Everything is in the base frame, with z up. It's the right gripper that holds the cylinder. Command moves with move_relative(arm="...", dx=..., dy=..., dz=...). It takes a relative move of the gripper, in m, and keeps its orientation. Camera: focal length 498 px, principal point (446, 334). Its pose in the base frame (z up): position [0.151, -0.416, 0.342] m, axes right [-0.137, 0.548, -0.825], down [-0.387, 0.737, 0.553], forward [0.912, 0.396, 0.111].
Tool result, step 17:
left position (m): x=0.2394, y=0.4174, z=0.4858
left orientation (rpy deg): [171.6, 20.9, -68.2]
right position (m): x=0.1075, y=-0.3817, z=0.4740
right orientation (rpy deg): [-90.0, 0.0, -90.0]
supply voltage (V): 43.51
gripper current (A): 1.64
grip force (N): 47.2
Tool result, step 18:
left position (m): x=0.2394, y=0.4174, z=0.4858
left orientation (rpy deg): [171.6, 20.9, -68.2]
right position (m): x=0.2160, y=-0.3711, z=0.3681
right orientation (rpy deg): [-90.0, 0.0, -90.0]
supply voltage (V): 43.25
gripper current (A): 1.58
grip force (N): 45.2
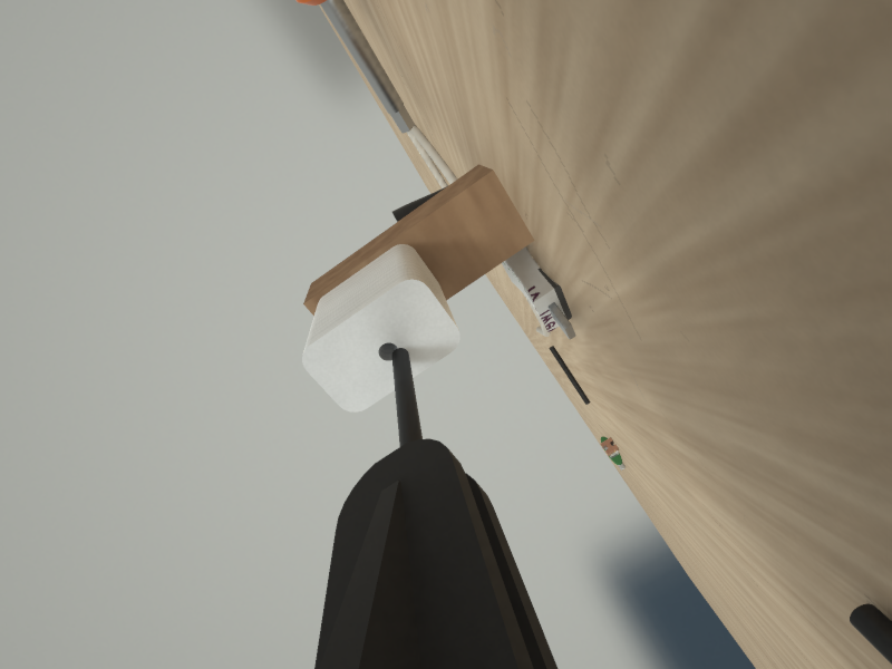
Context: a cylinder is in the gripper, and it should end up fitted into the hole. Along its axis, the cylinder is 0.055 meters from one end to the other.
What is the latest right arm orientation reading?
[-90.0, 0.0, -90.0]
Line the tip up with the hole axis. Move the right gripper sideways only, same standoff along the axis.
move_relative(arm="right", dx=0.0000, dy=-0.0025, dz=0.0017)
